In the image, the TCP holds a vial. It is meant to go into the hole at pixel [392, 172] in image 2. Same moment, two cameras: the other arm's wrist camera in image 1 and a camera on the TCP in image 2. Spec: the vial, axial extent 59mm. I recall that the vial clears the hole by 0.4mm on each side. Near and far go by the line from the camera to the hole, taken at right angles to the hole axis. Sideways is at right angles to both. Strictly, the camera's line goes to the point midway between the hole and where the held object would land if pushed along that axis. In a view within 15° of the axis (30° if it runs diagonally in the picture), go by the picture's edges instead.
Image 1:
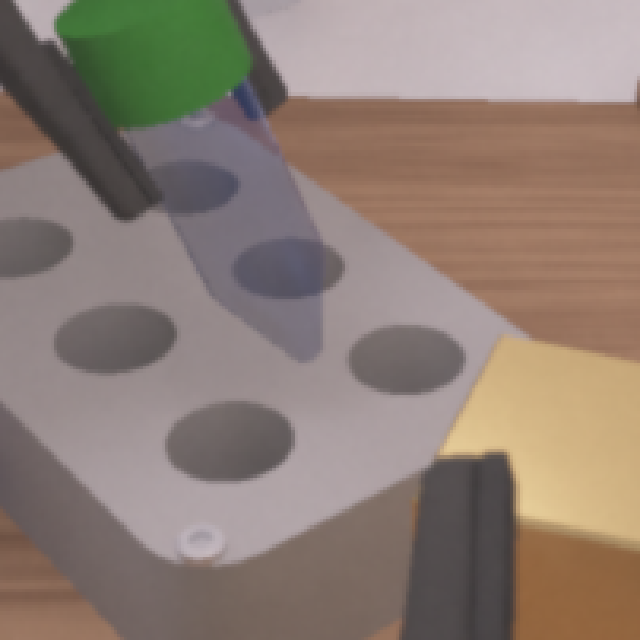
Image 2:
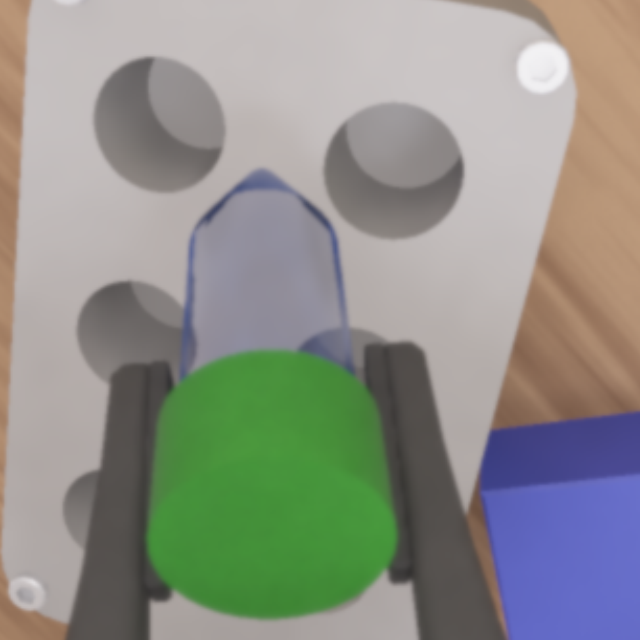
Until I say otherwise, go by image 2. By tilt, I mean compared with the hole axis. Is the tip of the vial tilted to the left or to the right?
The tip is tilted to the left.

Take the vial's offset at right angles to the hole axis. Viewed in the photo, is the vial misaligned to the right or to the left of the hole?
Left

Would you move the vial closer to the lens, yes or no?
Yes

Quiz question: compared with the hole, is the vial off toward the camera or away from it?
Away from it

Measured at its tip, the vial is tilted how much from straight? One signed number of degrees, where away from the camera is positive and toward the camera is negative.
-10°
